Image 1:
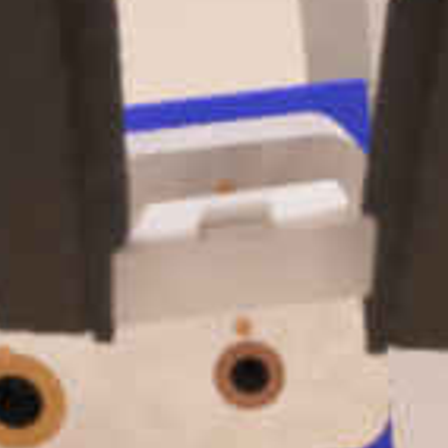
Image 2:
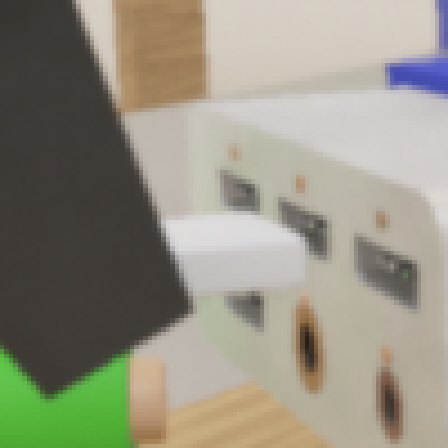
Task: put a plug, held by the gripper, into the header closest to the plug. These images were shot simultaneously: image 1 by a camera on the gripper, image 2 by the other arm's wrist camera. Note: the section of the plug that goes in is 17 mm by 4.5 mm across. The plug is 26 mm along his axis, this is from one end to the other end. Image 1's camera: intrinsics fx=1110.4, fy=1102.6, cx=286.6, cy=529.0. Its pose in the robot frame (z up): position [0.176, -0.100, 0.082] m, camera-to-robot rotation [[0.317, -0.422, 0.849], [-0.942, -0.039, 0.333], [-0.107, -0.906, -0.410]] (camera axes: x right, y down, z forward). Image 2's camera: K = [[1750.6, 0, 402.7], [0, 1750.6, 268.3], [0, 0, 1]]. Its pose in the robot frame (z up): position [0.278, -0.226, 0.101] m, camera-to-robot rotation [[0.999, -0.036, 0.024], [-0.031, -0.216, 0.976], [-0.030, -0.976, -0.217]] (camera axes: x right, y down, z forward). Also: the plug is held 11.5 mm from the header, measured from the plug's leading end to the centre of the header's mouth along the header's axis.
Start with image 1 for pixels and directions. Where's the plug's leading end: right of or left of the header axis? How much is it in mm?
1.3 mm right
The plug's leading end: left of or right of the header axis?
right
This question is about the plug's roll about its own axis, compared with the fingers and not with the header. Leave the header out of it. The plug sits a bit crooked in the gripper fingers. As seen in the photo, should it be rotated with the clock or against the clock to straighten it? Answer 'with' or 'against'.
with
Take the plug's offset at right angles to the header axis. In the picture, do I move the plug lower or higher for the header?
Move it lower in the picture.
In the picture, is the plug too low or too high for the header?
It's too high in the picture.
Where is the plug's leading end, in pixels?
(244, 218)
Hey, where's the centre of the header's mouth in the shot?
(233, 244)
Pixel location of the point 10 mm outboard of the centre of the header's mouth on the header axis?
(231, 263)
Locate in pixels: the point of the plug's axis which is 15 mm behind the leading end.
(243, 247)
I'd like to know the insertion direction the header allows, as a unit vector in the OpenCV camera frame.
[-0.03, -0.41, 0.91]
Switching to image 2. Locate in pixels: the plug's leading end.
(278, 246)
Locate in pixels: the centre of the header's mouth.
(385, 272)
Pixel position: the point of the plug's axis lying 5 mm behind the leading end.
(228, 252)
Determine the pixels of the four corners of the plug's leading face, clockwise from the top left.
(250, 210), (306, 237), (308, 286), (253, 255)
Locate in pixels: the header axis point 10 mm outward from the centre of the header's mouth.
(289, 283)
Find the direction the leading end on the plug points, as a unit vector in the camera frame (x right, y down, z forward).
[0.93, -0.11, 0.36]
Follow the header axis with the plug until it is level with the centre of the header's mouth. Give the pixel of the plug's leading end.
(390, 234)
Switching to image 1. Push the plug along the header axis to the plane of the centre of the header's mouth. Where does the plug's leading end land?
(245, 200)
